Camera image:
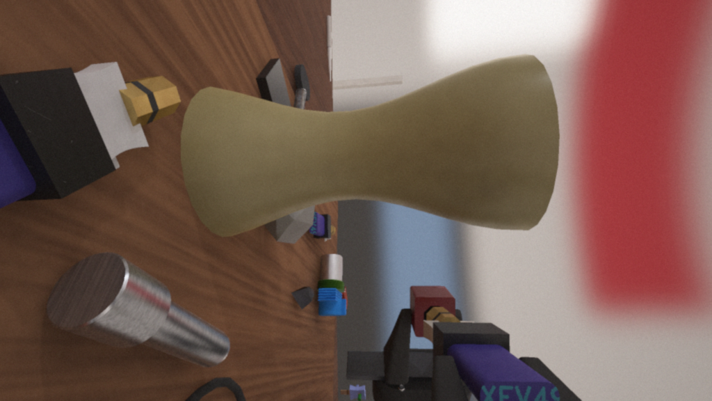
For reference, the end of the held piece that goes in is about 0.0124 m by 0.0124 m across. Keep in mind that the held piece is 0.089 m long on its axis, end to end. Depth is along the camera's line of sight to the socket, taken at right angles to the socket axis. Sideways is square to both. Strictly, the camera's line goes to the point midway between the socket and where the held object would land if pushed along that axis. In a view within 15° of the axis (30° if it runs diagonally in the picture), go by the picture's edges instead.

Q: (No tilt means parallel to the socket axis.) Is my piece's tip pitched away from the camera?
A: Yes.
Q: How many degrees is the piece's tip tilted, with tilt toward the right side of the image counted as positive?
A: -6°
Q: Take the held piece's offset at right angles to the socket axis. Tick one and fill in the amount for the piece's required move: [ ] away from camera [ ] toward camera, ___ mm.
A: Away from camera, 7.9 mm
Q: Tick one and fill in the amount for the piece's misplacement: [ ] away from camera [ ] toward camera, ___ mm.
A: Toward camera, 7.9 mm
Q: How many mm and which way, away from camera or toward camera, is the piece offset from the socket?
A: 7.9 mm toward the camera.
